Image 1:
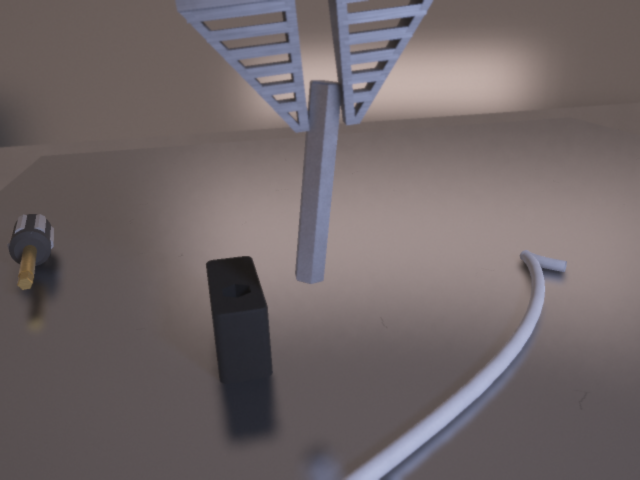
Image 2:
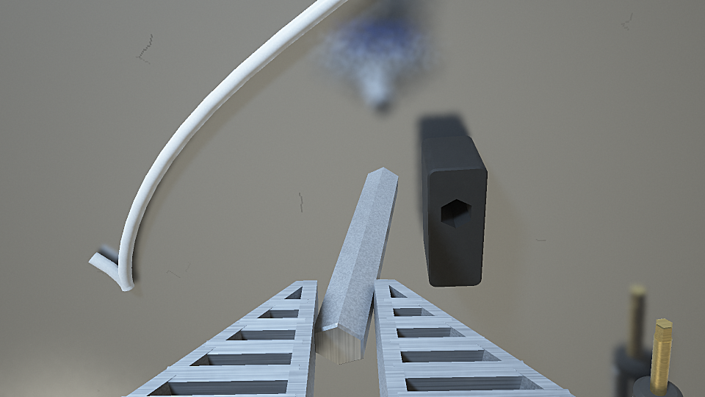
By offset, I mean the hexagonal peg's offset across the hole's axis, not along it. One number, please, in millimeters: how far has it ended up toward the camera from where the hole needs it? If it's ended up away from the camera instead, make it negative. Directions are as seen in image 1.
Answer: +19 mm
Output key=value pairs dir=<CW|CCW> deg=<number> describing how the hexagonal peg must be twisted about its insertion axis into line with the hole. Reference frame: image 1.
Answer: dir=CCW deg=6
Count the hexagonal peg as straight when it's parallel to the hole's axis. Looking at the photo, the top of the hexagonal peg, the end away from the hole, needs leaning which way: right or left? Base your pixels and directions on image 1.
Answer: left
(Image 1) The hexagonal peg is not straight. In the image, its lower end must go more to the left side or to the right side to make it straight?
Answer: right
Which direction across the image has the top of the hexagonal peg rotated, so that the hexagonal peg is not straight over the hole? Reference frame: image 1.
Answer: Right
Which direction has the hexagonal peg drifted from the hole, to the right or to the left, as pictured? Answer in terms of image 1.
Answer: It has drifted to the right.
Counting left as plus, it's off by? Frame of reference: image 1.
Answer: -30 mm
